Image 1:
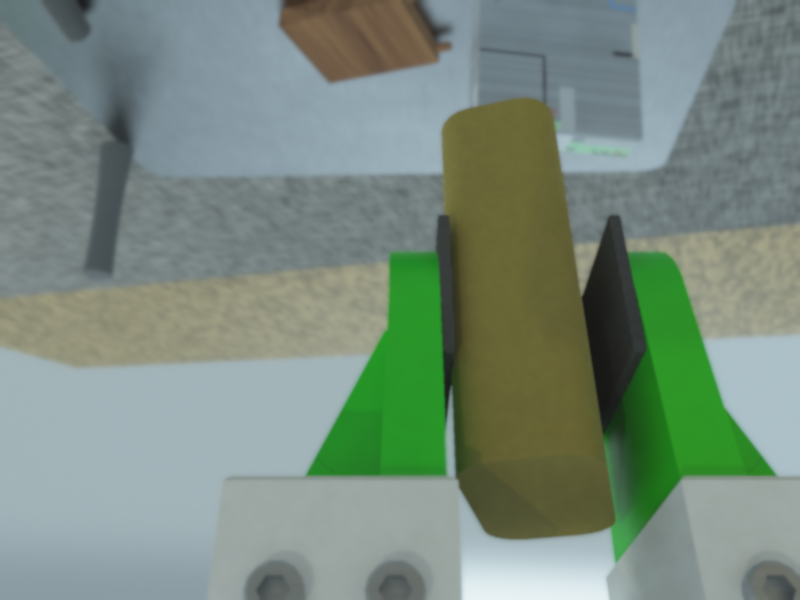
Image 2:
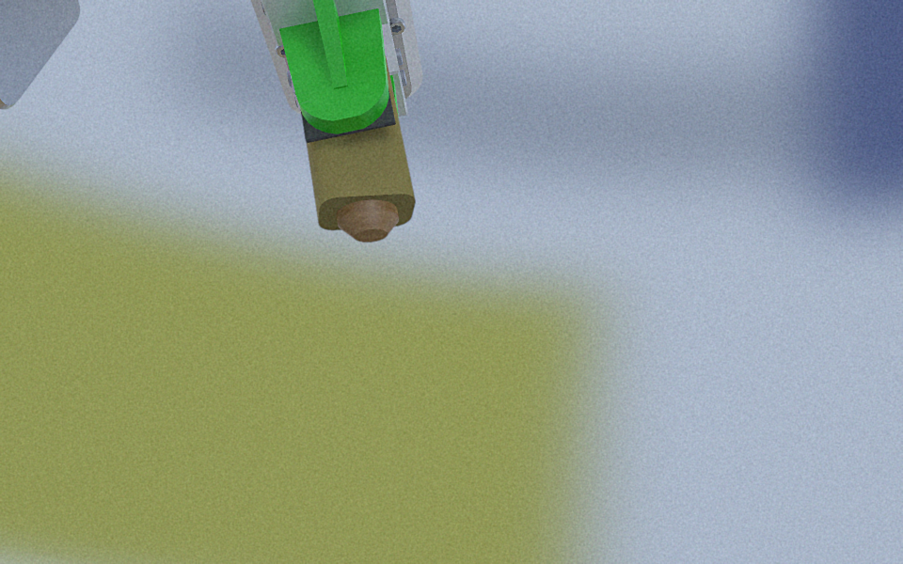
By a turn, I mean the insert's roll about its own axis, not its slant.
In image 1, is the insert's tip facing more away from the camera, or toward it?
Away
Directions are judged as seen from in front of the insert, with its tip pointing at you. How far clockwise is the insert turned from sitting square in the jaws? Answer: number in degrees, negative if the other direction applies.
15
